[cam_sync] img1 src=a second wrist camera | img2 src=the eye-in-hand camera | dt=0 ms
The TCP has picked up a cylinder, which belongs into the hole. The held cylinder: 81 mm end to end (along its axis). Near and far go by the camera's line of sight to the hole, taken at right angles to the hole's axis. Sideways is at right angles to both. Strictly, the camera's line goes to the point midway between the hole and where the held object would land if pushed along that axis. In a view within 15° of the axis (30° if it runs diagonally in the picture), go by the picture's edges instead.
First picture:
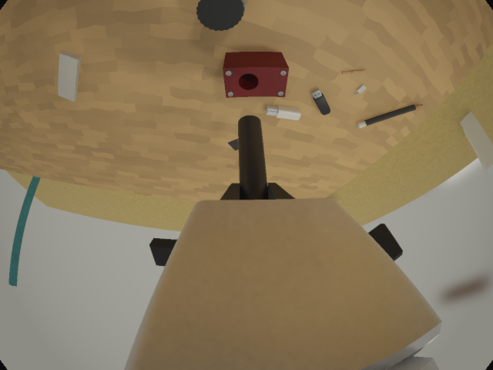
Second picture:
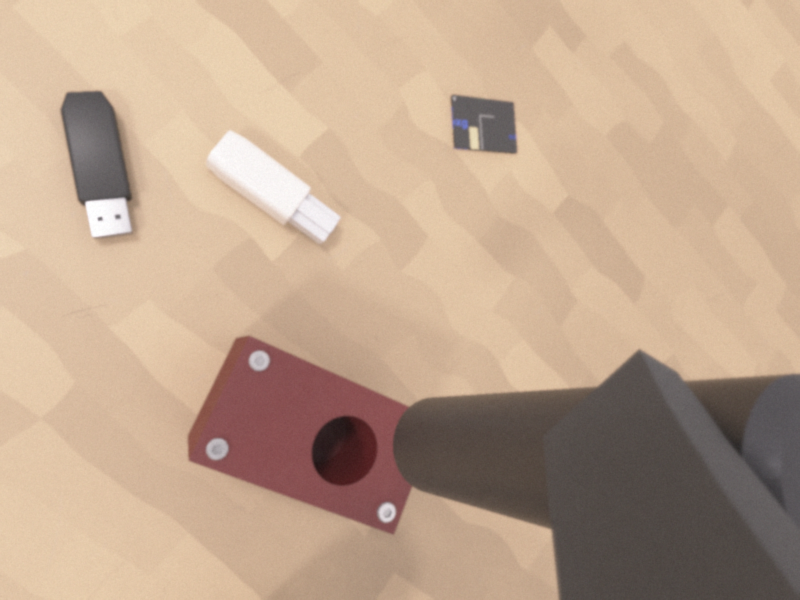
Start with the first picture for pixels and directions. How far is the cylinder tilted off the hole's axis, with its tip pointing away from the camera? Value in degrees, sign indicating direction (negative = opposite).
-7
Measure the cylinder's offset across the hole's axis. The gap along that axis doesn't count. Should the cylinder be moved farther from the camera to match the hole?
No
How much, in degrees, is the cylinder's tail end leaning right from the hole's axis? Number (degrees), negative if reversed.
1
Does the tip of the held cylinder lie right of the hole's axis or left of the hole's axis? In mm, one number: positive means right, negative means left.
-1.3
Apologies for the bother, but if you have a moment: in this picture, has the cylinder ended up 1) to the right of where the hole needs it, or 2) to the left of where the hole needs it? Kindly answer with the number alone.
2
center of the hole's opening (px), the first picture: (248, 82)
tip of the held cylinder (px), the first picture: (249, 121)
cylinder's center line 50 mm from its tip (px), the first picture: (252, 172)
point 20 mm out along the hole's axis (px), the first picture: (249, 92)
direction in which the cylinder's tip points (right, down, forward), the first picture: [-0.04, -0.93, 0.37]
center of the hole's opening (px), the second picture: (345, 450)
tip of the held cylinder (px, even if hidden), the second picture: (431, 443)
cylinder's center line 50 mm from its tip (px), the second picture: (592, 461)
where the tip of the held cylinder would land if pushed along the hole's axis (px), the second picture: (362, 416)
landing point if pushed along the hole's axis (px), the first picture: (247, 90)
